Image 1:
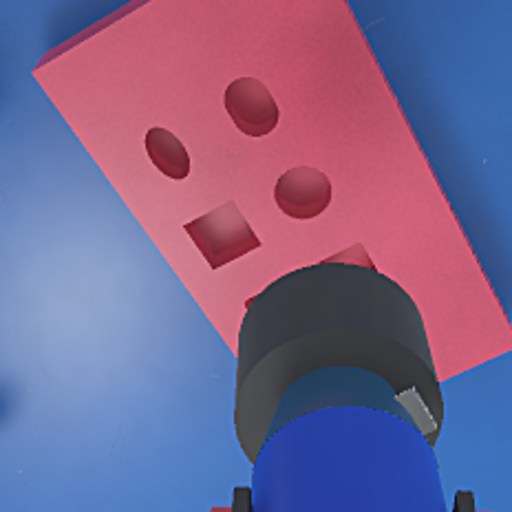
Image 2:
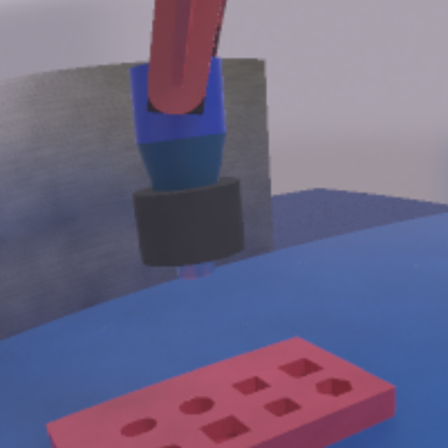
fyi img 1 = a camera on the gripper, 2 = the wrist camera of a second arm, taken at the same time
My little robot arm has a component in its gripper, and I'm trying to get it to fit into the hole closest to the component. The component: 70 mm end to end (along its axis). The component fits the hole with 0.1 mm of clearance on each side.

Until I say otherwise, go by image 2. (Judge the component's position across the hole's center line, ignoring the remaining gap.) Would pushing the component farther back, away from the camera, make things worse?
Yes
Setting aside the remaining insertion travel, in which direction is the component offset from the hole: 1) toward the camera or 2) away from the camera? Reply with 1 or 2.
2
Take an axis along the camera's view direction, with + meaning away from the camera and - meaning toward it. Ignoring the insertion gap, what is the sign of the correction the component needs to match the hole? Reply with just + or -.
-
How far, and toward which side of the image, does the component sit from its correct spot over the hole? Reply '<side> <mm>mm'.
right 5.9mm
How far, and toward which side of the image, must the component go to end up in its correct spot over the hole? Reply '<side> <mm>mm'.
left 5.9mm
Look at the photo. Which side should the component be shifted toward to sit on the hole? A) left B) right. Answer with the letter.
A
